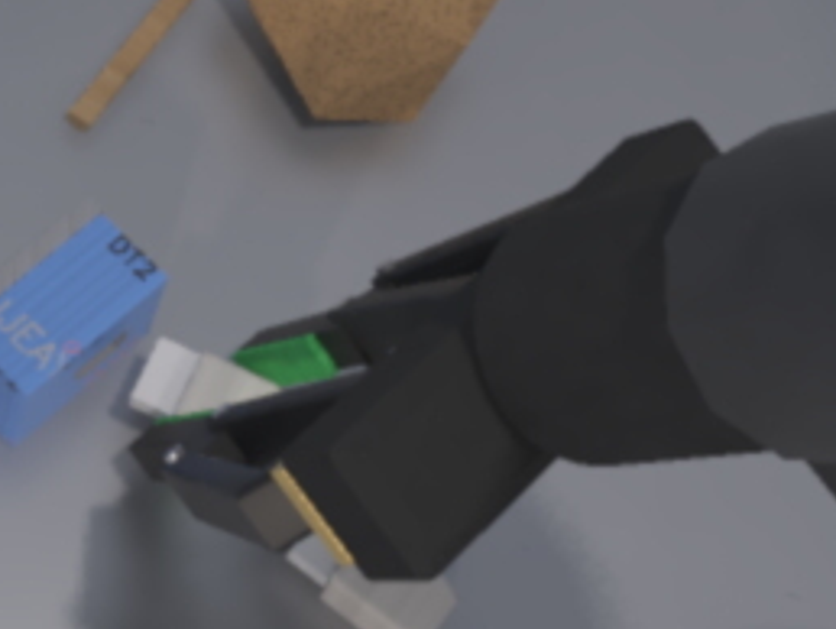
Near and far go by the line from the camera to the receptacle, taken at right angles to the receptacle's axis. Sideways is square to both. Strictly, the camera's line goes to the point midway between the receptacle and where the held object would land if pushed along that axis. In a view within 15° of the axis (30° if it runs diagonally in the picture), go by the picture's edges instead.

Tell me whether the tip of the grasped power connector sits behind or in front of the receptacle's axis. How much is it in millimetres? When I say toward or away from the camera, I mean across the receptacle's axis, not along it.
Can't tell exactly from this view: somewhere between 8.0 mm in front and 8.0 mm behind. I'd look again from closer, or from another side.
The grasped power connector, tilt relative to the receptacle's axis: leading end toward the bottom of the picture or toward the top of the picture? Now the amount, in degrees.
19° down
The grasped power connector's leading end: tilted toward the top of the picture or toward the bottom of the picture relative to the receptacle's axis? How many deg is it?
19° down
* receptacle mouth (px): (101, 356)
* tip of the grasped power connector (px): (143, 373)
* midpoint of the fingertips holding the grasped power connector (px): (208, 404)
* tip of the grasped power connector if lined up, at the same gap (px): (130, 386)
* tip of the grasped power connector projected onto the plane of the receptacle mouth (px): (113, 344)
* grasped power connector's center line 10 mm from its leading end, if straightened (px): (173, 402)
